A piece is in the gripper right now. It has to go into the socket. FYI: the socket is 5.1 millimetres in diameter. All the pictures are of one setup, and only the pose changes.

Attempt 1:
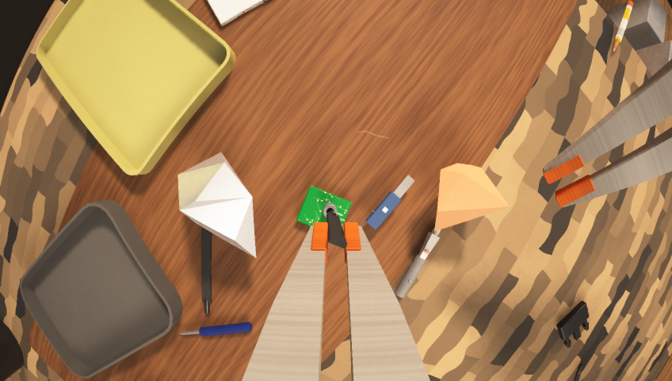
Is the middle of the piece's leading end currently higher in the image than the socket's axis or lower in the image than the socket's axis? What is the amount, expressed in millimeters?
0.8 mm lower

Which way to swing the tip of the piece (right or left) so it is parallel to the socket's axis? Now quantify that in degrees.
1° left

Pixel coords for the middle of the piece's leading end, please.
[332, 213]

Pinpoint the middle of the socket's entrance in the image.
[330, 211]

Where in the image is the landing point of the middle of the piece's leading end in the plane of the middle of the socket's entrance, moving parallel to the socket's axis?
[332, 213]

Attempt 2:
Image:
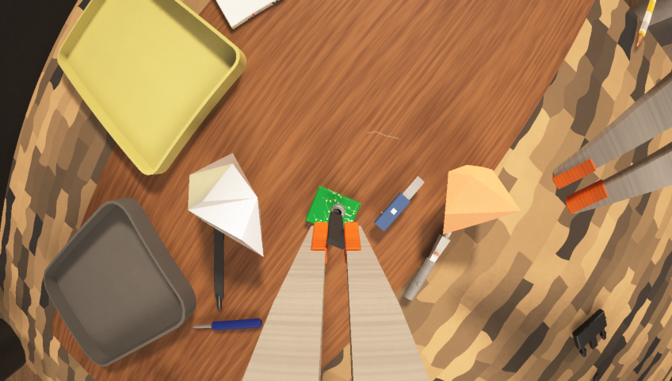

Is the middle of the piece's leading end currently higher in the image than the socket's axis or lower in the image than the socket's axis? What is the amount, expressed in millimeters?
0.5 mm higher

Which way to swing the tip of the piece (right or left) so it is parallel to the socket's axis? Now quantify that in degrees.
3° right

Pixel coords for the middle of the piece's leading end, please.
[335, 212]

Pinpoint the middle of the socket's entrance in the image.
[337, 212]

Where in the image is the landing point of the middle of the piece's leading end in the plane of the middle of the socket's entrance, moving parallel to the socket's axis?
[336, 211]
